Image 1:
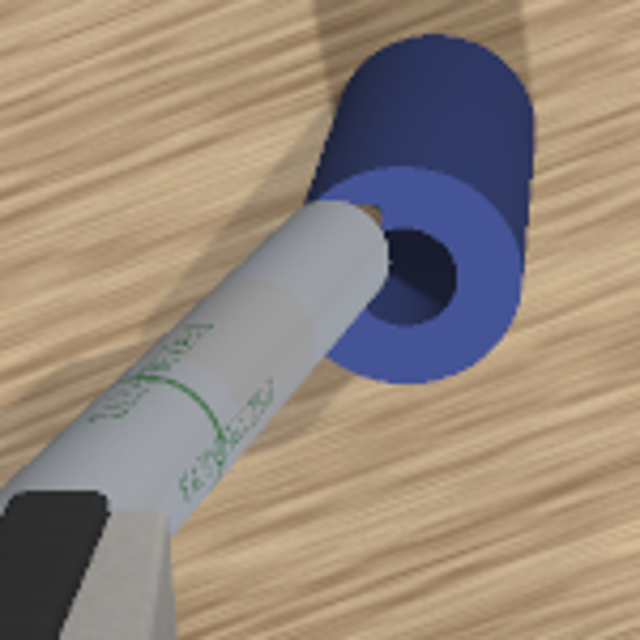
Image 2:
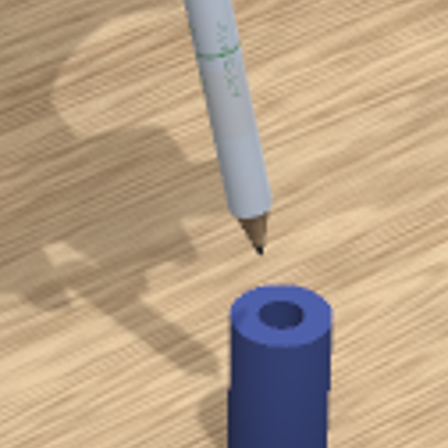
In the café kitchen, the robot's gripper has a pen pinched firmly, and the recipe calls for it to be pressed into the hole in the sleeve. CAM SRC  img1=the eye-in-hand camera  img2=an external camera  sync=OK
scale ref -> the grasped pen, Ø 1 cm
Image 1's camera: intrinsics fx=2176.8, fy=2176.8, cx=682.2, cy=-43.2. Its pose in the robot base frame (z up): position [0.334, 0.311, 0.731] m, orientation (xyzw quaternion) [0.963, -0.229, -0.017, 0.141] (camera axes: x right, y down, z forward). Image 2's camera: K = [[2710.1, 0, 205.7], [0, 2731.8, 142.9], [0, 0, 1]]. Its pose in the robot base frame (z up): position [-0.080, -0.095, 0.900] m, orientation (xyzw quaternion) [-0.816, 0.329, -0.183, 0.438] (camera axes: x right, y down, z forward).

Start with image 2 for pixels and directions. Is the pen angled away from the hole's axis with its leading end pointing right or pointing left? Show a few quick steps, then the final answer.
Leading end at [260, 254]
50 mm back along its center line: [220, 63]
If it were straight, that would be at [266, 64]
The difference has a component of 45.5 px left
At about 4.63 px/mm, that's 45.5 / 4.63 = 9.8 mm
Its tail end leans asin(9.8 / 50) = 11° that way, so its leading end points right
So: Right
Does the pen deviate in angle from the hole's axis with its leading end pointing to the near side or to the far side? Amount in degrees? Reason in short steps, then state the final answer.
If it were straight, the pen would be seen about 54° from end-on
It's seen about 57° from end-on
Its tail end leans 57 - 54 = 3° to the far side, so its leading end points to the near side
So: Near side, 3°
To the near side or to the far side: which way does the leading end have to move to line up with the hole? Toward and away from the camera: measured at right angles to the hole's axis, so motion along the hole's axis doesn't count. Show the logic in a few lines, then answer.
Image 2: leading end at [260, 254], hole at [281, 314]
Image 1: leading end at [376, 210], hole at [404, 277]
Let g be the gap along the axis, d the offset away from image 2's camera, and s the offset to the right in image 2
s ≈ -5.1 mm
In image 2 it looks 13.3 mm out along the axis: 0.8 g + 0.6 d = 13.3
In image 1 it looks -5.5 mm out along the axis: 0.42 g - 0.9 d + 0.11 s = -5.5
Solving: g = 9.3 mm, d = 9.8 mm
So: Near side
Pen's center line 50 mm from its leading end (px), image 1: [176, 420]
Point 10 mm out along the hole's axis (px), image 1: [394, 322]
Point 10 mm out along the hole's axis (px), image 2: [282, 278]
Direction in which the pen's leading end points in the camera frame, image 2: [0.18, 0.84, 0.51]
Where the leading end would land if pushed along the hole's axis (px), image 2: [259, 287]
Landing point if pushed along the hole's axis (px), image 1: [385, 172]
